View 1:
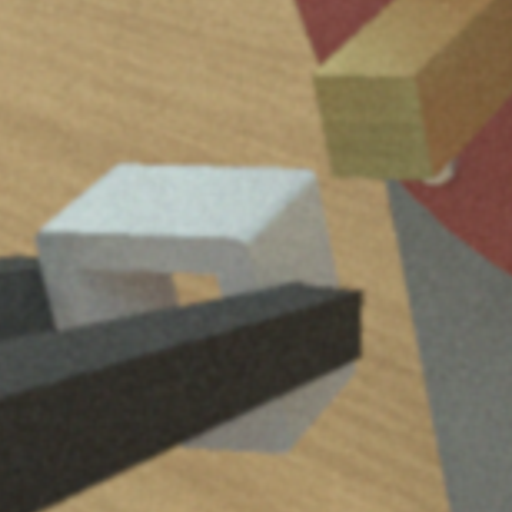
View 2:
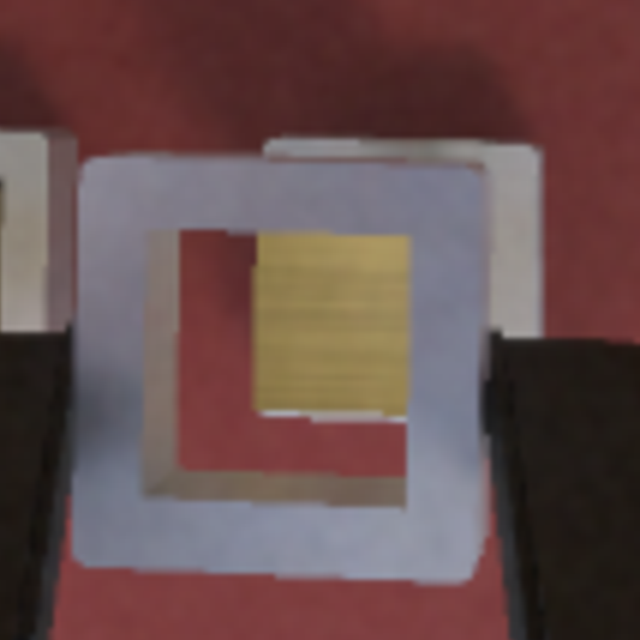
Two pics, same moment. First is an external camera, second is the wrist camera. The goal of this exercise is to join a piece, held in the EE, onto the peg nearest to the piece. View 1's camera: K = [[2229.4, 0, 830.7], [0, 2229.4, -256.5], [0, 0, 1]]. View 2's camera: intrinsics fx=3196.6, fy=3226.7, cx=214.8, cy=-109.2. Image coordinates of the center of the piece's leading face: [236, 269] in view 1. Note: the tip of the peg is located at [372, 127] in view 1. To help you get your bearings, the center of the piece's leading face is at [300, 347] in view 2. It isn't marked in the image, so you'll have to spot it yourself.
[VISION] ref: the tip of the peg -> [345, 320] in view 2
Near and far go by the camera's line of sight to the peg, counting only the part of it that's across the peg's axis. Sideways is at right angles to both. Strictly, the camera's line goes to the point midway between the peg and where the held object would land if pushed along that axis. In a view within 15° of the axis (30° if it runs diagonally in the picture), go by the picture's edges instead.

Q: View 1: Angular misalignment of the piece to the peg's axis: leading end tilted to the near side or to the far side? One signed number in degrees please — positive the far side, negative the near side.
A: 0
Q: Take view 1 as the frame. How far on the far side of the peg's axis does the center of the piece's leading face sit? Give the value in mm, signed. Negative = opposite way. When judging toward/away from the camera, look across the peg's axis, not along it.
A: 0
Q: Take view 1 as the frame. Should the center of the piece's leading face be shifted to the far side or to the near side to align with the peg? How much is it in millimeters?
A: 0 mm
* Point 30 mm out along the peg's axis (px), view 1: [218, 282]
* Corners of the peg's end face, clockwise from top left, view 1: [311, 75], [414, 75], [434, 180], [332, 177]
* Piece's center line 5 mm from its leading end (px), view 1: [206, 298]
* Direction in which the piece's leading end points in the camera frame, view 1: [0.27, -0.30, 0.91]
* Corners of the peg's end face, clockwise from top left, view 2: [256, 225], [438, 230], [435, 417], [252, 410]
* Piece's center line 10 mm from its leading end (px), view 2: [280, 363]
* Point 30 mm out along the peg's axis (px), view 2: [290, 363]
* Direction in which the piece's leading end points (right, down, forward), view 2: [0.13, 0.06, 0.99]
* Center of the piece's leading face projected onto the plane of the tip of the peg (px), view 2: [348, 311]
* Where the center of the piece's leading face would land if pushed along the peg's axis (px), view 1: [372, 132]
